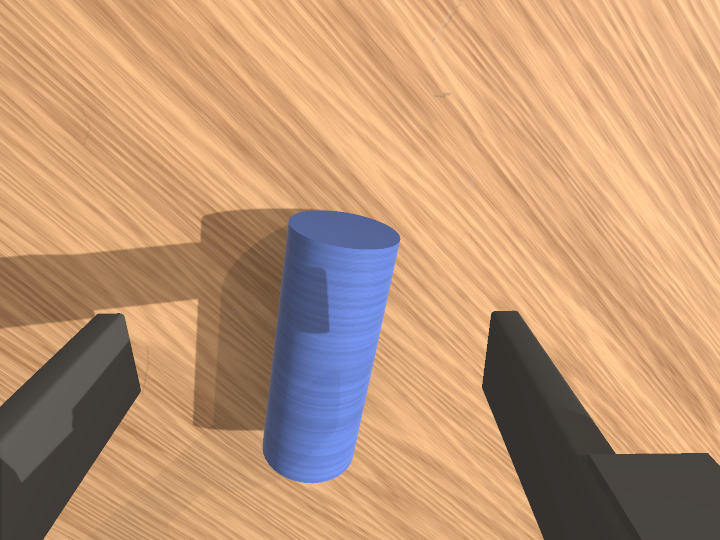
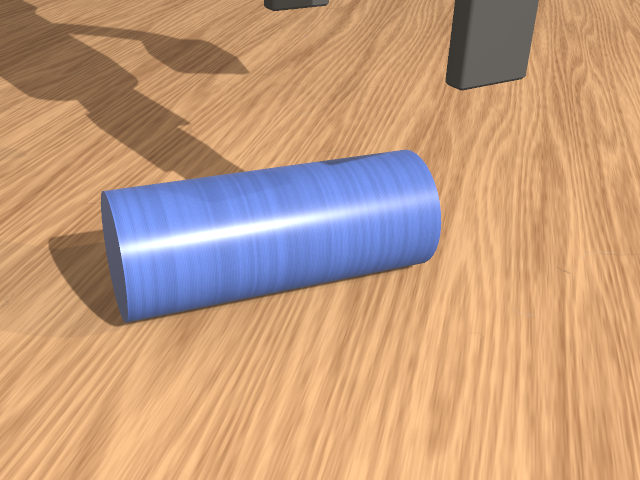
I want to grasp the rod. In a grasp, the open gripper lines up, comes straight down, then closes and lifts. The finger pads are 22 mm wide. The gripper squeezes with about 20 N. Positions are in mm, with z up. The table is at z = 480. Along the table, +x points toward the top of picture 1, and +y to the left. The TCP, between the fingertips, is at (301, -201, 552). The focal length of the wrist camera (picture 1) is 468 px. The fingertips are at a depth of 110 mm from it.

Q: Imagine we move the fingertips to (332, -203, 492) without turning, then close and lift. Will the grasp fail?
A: Yes.
